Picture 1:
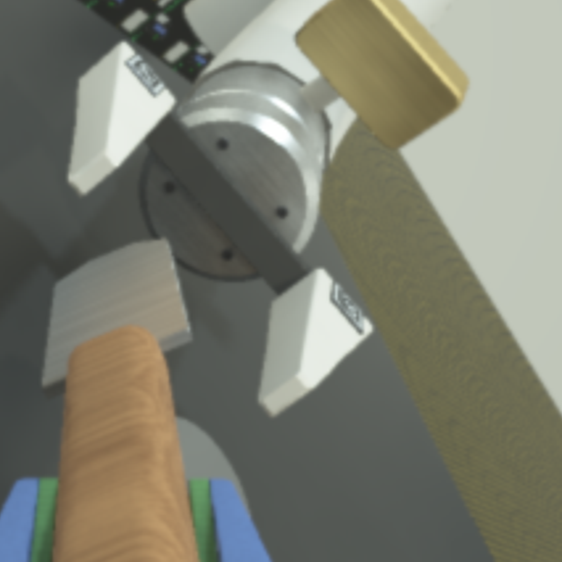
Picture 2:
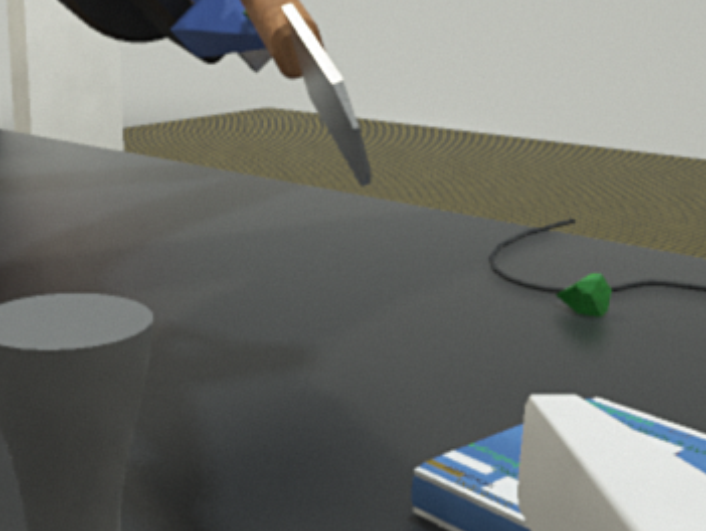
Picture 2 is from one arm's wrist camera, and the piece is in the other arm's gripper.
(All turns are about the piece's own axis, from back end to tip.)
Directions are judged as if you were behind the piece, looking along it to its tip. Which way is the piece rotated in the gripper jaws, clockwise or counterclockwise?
counterclockwise

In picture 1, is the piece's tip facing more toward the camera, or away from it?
away

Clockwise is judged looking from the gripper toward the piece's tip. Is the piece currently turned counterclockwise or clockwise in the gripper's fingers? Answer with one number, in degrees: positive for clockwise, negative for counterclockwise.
-23

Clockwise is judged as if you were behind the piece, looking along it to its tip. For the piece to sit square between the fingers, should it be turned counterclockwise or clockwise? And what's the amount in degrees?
clockwise, 23°

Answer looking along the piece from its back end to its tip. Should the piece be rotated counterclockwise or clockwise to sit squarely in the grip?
clockwise
